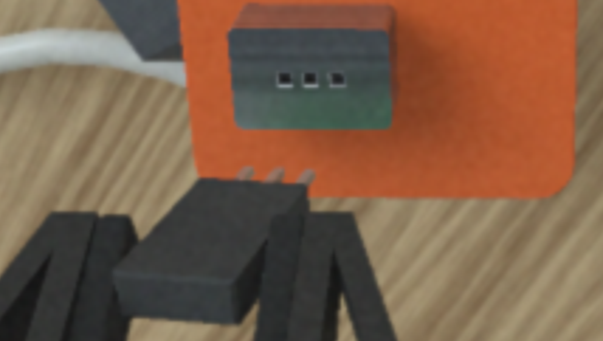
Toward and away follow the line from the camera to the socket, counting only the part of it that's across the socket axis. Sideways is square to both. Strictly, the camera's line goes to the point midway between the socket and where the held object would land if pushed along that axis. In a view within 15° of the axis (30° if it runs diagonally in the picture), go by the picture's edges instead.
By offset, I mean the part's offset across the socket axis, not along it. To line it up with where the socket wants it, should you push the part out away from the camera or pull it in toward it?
Push out
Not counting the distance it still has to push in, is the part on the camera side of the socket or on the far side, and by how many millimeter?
On the camera side, 2 mm.
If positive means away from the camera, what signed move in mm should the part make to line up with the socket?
+2 mm
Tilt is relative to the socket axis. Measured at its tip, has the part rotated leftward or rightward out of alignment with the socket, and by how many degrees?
Rightward, 9°
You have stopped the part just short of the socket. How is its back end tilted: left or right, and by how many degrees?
Left, 9°
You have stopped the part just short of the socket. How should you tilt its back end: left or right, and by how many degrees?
Right, 9°
